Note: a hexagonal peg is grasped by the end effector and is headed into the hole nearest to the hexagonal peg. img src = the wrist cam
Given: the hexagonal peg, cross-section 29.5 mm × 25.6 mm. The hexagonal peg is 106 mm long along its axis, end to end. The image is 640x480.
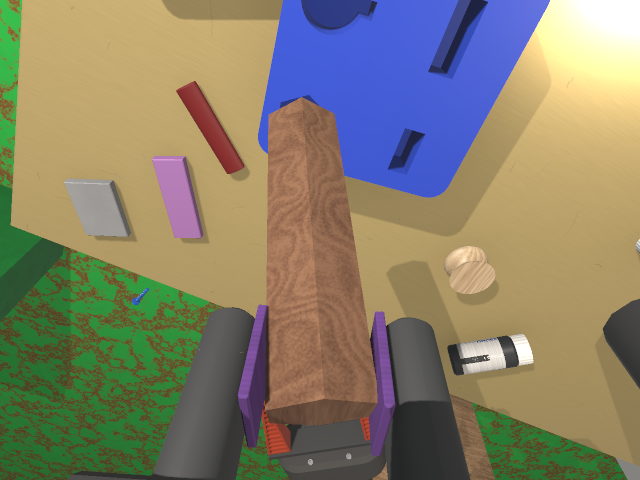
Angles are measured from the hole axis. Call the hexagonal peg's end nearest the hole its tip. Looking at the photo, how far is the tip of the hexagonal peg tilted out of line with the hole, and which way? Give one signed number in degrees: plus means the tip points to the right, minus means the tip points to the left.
-10°
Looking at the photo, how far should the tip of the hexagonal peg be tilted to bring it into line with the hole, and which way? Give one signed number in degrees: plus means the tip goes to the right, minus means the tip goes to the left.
10°
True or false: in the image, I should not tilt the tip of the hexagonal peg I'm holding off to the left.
True
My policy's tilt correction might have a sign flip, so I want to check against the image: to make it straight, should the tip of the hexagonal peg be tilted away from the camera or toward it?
The tip should be tilted away from the camera.
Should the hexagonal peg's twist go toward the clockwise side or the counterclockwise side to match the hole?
clockwise
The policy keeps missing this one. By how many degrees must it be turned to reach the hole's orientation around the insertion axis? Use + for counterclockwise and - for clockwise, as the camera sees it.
-14°
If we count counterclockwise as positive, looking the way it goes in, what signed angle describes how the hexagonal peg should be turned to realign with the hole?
-14°
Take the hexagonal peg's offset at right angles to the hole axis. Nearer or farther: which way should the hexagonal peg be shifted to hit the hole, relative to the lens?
Farther
